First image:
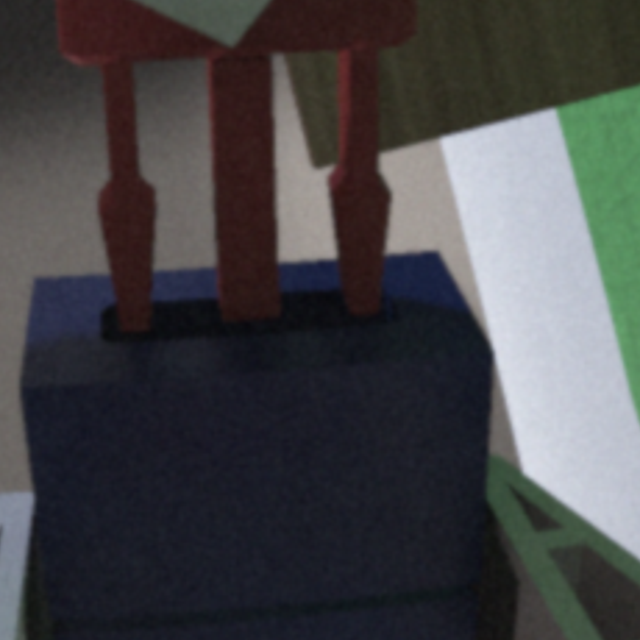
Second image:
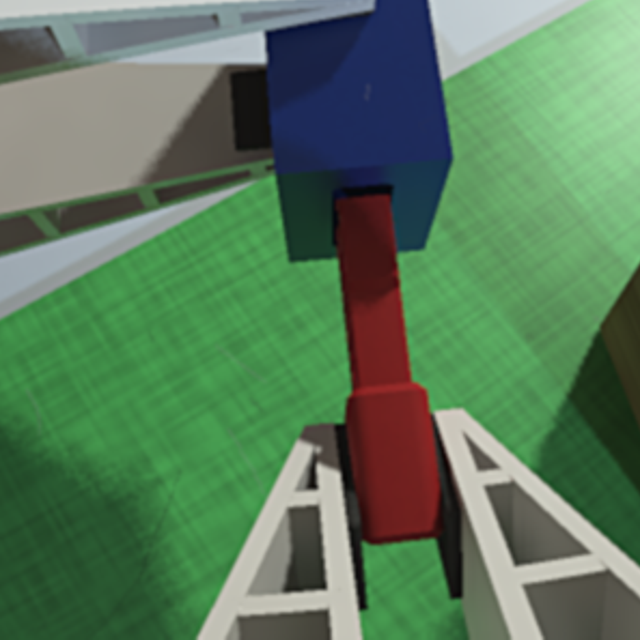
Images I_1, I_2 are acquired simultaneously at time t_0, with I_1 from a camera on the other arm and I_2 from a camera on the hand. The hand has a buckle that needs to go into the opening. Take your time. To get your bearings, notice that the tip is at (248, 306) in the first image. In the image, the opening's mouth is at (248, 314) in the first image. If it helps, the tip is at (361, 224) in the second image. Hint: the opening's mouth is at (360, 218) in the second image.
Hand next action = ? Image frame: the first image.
It's lined up and straight, so slide it straight in.
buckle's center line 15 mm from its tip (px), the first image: (242, 145)
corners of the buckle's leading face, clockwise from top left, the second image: (337, 199), (389, 194), (381, 244), (336, 249)
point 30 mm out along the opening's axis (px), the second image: (385, 440)
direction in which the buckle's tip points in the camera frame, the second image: [-0.11, -0.90, 0.41]
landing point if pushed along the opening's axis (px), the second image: (360, 218)
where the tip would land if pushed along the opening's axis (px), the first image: (248, 314)
